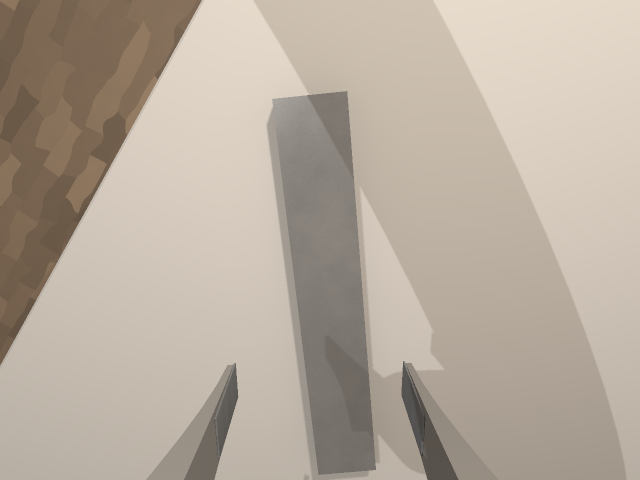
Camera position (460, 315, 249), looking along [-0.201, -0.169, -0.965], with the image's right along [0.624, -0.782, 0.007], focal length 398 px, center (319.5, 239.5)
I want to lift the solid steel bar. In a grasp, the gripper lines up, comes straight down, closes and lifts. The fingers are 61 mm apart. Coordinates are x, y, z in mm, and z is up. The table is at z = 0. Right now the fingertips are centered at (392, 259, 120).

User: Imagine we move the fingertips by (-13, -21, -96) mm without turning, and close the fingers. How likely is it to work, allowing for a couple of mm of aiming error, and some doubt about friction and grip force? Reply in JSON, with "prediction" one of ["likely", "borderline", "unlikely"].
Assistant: {"prediction": "unlikely"}

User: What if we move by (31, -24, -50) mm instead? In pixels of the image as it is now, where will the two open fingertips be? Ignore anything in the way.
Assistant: (333, 301) and (459, 300)

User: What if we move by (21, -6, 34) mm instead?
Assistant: (276, 413) and (495, 410)
